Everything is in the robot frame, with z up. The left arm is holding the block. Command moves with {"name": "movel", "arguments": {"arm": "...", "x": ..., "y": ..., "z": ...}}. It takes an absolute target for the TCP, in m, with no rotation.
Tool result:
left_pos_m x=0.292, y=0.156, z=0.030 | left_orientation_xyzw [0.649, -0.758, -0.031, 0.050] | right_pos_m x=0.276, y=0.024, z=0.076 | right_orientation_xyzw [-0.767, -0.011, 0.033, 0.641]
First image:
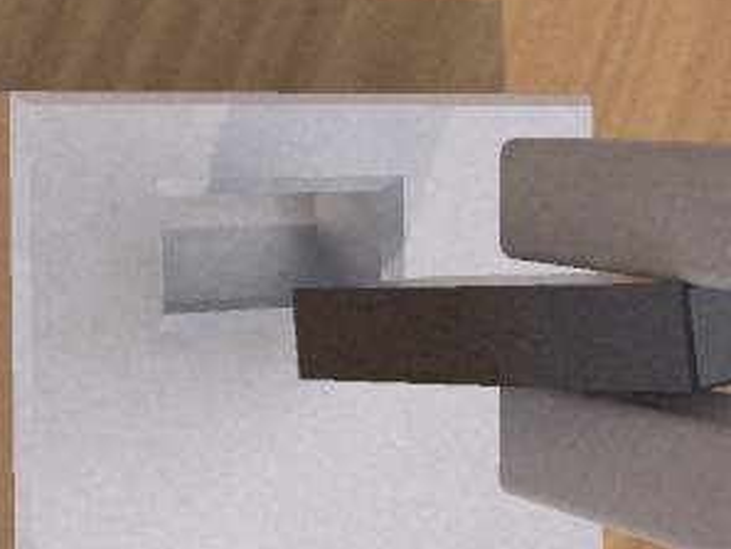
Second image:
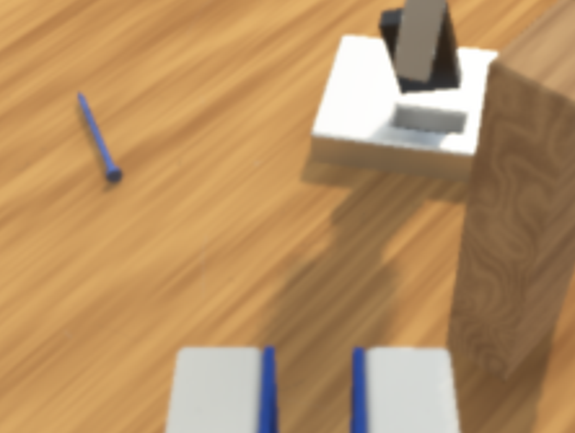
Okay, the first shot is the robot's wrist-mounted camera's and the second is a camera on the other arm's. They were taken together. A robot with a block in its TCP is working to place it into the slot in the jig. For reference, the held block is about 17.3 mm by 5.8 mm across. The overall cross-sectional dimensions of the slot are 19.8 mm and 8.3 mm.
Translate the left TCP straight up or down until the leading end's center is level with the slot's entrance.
{"name": "movel", "arguments": {"arm": "left", "x": 0.292, "y": 0.156, "z": 0.023}}
